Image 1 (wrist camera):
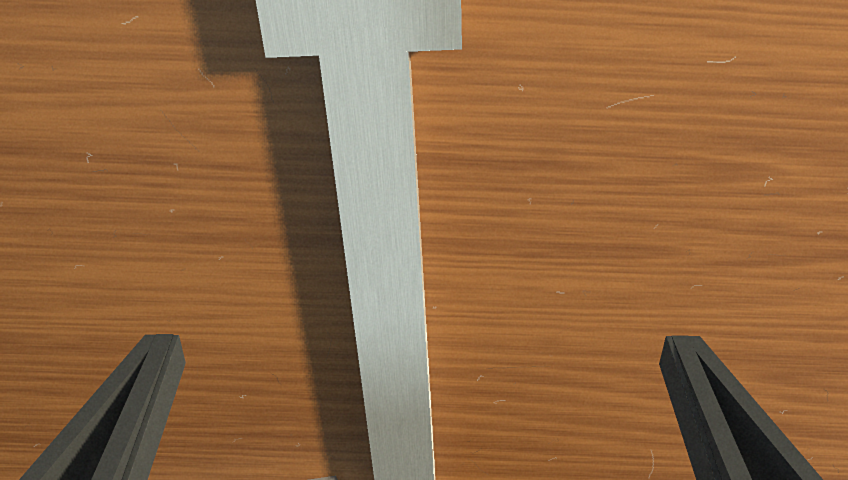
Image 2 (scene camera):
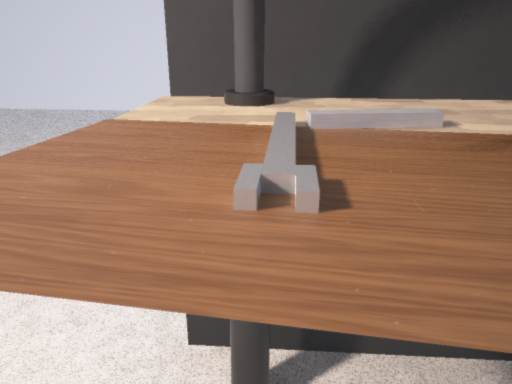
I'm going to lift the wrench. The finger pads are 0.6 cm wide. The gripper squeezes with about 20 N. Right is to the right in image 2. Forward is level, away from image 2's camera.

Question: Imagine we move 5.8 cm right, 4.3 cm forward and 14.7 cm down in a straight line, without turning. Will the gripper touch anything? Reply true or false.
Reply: true
